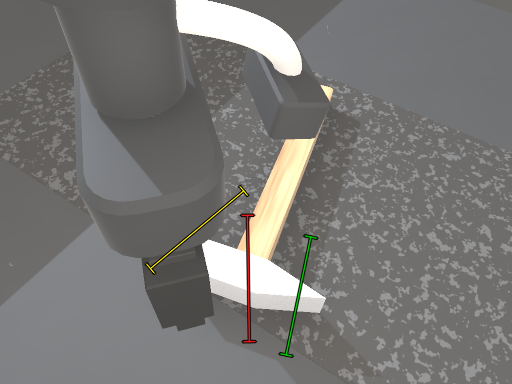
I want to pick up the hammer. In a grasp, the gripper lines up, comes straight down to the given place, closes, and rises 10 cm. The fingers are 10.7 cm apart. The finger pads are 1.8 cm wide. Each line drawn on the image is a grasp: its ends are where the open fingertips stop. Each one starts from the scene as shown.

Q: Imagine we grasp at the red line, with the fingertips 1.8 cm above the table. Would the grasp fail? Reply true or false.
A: true

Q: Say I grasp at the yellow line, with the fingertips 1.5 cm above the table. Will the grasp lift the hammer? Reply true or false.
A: false

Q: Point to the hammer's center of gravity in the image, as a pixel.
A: (246, 260)
